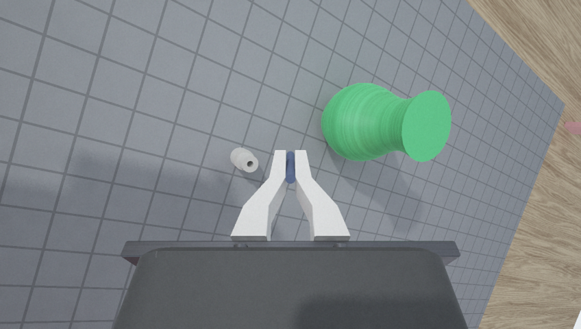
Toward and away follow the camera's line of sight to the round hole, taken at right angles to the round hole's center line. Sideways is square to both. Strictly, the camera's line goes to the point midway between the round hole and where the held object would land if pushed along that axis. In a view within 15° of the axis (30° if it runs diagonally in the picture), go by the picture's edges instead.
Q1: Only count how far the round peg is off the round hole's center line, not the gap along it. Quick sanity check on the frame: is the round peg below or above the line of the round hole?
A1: Above

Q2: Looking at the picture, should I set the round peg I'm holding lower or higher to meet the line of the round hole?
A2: lower

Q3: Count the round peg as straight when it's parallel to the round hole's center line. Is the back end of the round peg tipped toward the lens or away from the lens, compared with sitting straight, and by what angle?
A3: Toward the lens, 17°

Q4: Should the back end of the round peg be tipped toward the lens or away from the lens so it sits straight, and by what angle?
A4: Away from the lens, 17°

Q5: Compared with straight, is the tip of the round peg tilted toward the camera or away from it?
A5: The tip is tilted 17° away from the camera.

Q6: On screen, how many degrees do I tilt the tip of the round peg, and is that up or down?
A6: 20°, down
